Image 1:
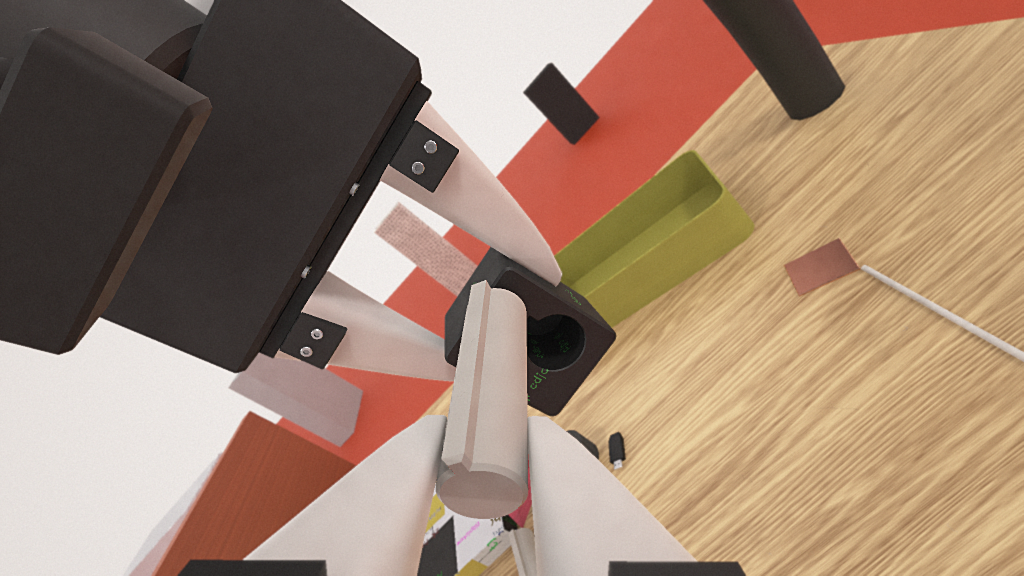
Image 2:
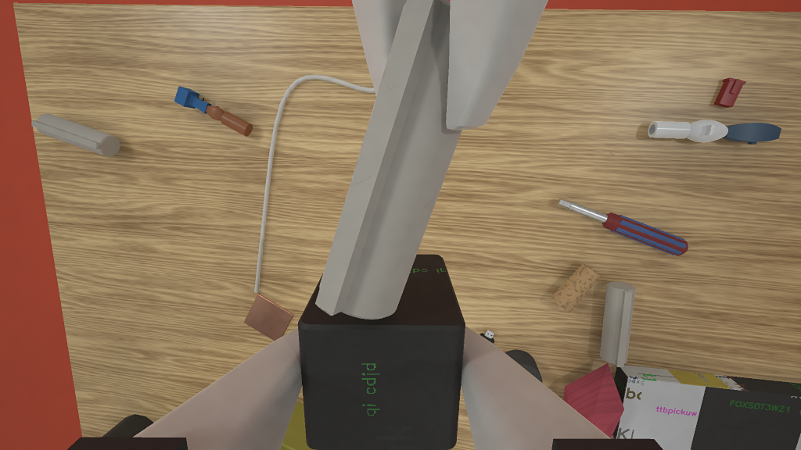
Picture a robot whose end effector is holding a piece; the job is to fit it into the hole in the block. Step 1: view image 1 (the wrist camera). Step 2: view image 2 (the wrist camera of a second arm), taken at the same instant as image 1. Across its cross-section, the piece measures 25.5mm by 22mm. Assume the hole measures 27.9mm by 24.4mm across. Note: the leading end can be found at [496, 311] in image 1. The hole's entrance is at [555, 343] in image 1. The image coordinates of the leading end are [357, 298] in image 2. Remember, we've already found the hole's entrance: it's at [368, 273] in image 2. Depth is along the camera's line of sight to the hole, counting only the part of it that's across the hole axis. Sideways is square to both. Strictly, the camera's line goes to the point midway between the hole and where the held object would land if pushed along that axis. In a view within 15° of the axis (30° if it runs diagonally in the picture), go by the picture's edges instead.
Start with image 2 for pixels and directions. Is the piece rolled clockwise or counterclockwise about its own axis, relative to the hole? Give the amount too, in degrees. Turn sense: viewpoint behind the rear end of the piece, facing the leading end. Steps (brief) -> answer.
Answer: Across its leading end, its midline runs from [331, 282] to [386, 316]
Matched to the hole, that would run from [323, 288] to [391, 308]
So it's rolled about 31° clockwise
So: Clockwise, 31 degrees

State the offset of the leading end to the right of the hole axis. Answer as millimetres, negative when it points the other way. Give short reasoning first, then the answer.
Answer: Leading end at [357, 298], hole at [368, 273]
Gap along the axis ≈ 5.4 mm
Pushed straight in, it lands at [358, 316]
Its miss has a component of 11.1 px left
Scale that way ≈ 3.14 px/mm
Offset = 11.1 / 3.14 = 3.5 mm
So: -3.5

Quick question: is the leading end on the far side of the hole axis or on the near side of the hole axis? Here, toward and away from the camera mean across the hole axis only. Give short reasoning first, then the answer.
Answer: Image 2: leading end at [357, 298], hole at [368, 273]
Image 1: leading end at [496, 311], hole at [555, 343]
Let g be the gap along the axis, d the offset away from image 2's camera, and s the offset to the right in image 2
s ≈ -3.5 mm
In image 2 it looks -6.9 mm out along the axis: 0.92 g + 0.4 d + 0.01 s = -6.9
In image 1 it looks -13.5 mm across the axis (right is positive): 0.56 d - 0.83 s = -13.5
Solving: g = 5.3 mm, d = -29.3 mm
So: Near side

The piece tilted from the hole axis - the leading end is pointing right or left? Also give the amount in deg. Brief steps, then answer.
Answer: Leading end at [357, 298]
50 mm back along its center line: [417, 119]
If it were straight, that would be at [354, 107]
The difference has a component of 63.4 px right
At about 4.18 px/mm, that's 63.4 / 4.18 = 15.2 mm
Its rear end leans asin(15.2 / 50) = 18° that way, so its leading end points left
So: Left, 18 degrees
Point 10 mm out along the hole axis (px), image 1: [561, 354]
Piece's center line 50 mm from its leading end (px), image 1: [487, 418]
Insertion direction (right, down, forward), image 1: [-0.15, -0.32, 0.94]
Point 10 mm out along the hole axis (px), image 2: [368, 247]
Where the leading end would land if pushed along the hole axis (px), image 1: [495, 306]

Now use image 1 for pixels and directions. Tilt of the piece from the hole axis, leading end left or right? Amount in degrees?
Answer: Right, 14 degrees
